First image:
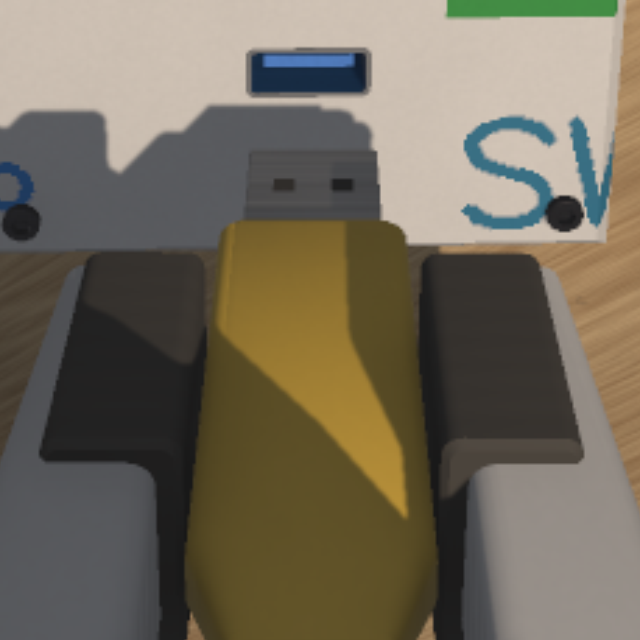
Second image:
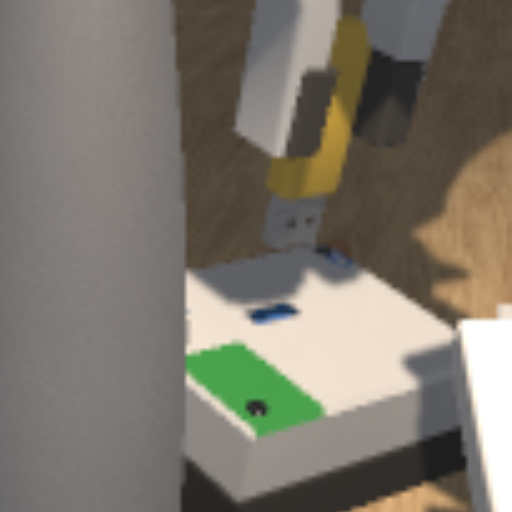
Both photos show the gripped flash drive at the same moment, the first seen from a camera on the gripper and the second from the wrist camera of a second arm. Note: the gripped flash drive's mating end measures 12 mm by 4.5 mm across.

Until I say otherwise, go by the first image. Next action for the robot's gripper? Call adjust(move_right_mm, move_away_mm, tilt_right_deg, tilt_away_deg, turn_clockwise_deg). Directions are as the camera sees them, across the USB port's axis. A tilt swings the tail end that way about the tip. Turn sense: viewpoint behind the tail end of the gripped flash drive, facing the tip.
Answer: adjust(0.0, 0.1, 2, 0, 0)
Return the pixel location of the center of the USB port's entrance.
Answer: (308, 72)
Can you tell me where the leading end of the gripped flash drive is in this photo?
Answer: (313, 168)
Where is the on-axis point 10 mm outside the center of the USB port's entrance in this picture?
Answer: (311, 125)
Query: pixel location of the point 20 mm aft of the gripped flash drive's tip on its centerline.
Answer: (312, 317)
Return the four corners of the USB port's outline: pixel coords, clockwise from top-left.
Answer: (250, 53), (366, 52), (365, 91), (251, 93)
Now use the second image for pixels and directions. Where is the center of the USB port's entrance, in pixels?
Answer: (272, 313)
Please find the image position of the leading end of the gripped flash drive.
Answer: (288, 241)
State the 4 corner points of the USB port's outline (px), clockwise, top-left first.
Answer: (244, 313), (286, 303), (300, 313), (258, 324)
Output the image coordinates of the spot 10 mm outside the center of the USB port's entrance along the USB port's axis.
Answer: (281, 272)
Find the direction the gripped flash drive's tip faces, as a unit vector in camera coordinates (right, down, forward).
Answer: [-0.19, 0.92, 0.35]
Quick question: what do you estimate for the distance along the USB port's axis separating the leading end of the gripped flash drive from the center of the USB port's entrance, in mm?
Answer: 17.3
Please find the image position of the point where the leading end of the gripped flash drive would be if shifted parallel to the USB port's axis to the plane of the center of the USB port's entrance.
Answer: (272, 313)
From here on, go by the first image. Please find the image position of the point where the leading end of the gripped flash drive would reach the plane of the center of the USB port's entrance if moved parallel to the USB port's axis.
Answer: (308, 72)
